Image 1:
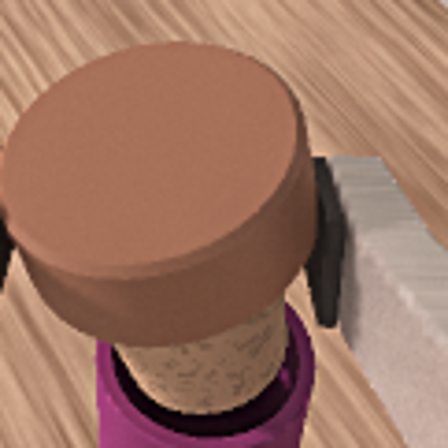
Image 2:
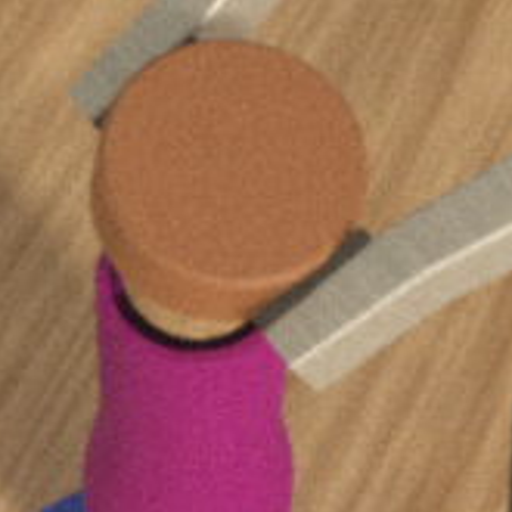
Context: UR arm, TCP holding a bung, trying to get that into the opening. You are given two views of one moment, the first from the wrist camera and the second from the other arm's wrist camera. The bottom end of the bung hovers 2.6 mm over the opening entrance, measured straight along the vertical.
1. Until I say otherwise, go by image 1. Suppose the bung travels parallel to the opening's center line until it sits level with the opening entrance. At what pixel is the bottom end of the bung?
[205, 352]
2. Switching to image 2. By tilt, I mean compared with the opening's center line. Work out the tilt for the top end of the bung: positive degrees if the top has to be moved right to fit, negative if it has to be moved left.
-7°
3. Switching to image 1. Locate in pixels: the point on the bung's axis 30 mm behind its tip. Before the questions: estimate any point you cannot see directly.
[160, 196]
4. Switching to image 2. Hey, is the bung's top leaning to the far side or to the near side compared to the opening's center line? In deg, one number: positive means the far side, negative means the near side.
-11
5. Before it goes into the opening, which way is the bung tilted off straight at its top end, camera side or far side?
Camera side
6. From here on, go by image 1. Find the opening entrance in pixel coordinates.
[204, 352]
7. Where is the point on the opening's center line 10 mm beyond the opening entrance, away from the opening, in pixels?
[208, 310]
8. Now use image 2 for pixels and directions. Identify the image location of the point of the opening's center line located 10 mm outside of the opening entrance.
[195, 241]
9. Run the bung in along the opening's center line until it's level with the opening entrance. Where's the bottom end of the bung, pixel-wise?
[194, 278]
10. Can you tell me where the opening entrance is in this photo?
[194, 278]
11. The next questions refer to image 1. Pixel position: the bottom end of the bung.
[206, 342]
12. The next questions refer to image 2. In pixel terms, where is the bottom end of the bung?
[194, 269]
